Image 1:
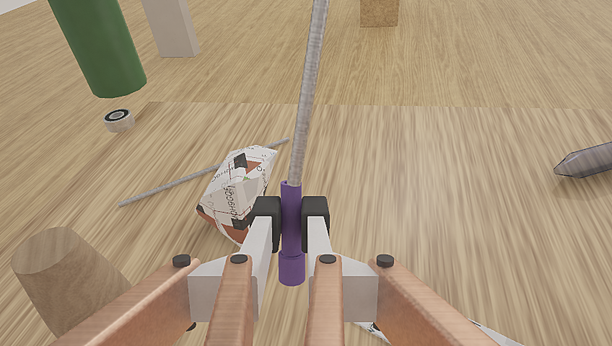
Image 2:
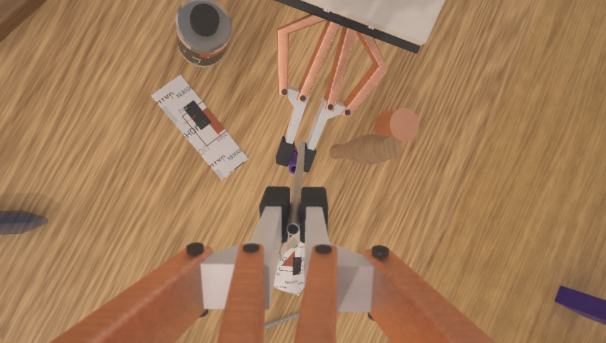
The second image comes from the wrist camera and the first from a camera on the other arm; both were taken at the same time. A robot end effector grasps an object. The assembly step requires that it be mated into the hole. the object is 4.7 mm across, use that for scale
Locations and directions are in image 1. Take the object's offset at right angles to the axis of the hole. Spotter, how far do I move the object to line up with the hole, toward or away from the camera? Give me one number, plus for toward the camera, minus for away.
-25.1 mm

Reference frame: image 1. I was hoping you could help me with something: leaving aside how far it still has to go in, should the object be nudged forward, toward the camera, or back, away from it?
back

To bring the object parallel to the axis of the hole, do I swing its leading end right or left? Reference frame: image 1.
Right

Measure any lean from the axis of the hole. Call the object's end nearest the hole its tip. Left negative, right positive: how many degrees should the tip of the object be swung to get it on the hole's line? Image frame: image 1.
8.4°

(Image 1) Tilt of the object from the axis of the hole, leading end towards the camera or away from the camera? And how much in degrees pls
Away, 7.0°

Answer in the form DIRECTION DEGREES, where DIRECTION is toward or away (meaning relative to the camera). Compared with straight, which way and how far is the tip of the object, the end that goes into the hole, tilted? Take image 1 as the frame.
away 7.0

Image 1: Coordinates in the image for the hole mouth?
[291, 182]

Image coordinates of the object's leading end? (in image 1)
[293, 183]

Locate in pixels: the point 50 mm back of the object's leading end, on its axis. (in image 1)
[317, 26]

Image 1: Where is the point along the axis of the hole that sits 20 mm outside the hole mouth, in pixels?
[290, 133]

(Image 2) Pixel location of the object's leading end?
[302, 144]

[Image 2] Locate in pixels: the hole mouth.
[293, 169]

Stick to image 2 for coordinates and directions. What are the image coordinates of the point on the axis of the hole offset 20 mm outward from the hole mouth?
[295, 179]

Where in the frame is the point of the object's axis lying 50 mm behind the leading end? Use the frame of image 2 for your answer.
[300, 158]

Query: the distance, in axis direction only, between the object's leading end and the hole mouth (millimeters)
6.6 mm

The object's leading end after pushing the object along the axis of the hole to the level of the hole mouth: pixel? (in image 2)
[301, 141]

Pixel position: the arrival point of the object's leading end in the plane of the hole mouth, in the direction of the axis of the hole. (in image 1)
[293, 202]

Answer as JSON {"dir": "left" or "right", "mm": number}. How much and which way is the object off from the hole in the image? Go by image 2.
{"dir": "right", "mm": 10.6}

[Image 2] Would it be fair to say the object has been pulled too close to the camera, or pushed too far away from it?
pulled

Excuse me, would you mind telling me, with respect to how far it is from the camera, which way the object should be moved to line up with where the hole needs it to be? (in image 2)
Farther from the camera

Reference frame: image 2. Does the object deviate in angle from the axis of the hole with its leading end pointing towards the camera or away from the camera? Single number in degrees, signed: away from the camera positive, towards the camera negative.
10.0

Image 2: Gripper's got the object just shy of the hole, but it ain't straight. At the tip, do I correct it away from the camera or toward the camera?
Toward
